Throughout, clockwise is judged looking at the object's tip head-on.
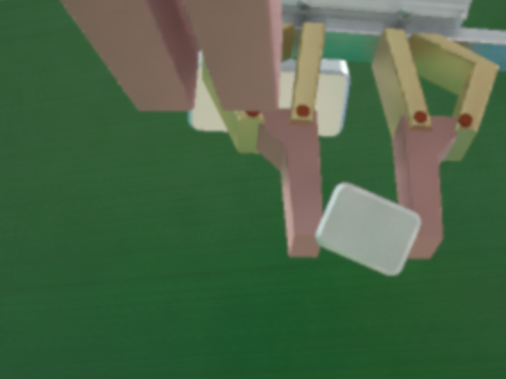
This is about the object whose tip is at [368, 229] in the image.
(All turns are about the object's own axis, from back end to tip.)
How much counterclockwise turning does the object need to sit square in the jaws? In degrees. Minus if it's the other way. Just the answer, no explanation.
+22
